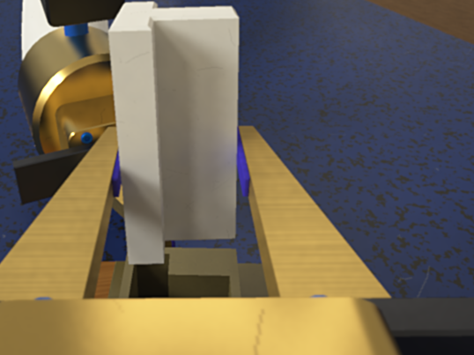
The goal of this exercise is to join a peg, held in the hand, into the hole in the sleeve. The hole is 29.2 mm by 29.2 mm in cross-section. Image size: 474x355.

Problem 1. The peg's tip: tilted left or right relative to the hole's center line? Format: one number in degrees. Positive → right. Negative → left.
1.4
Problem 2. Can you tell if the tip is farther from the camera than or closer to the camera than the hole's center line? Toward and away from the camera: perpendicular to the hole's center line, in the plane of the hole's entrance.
farther
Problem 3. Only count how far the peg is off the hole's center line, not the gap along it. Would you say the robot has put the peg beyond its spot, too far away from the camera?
Yes
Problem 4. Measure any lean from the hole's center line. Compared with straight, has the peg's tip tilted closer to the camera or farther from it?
Closer to the camera.
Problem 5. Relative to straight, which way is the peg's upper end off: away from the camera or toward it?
Its upper end is off away from the camera.
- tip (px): (183, 230)
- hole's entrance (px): (180, 290)
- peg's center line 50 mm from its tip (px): (177, 52)
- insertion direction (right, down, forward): [0.00, 0.90, 0.43]
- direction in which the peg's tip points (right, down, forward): [0.03, 0.93, 0.37]
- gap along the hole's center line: 21.1 mm
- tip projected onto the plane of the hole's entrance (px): (183, 287)
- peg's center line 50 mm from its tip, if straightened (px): (183, 56)
